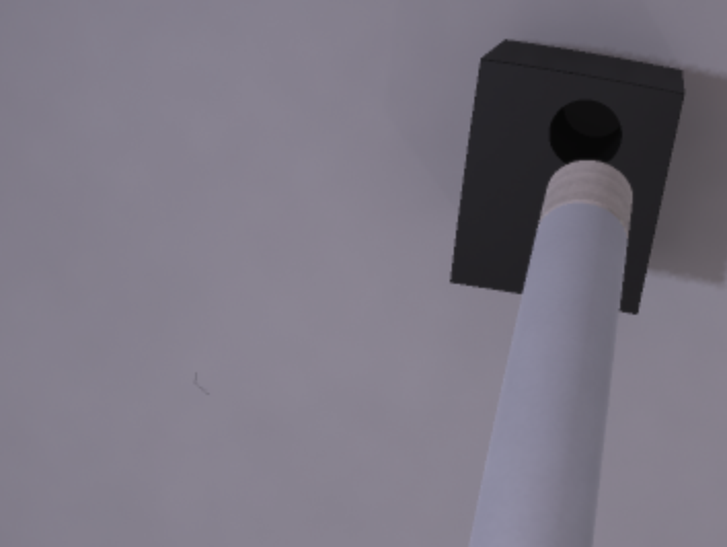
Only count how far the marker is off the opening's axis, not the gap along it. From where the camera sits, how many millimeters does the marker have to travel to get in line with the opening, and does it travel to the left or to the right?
3.7 mm, to the left

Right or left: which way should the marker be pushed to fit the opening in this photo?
It should be pushed to the left.

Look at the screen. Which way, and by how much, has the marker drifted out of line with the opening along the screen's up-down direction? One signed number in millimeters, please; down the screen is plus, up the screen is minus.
+1.7 mm

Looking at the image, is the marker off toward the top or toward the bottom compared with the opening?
It's off toward the bottom of the image.

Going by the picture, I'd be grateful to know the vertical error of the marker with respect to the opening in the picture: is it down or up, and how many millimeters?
Down, 1.7 mm

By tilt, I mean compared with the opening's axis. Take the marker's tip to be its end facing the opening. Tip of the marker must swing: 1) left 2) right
1

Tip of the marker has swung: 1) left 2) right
2

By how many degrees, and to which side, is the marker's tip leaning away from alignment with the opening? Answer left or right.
2 degrees, right

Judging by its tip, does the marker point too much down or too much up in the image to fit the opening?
up

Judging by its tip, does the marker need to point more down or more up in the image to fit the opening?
down

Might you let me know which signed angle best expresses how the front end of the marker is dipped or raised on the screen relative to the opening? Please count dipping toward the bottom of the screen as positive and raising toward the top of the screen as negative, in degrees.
-18°
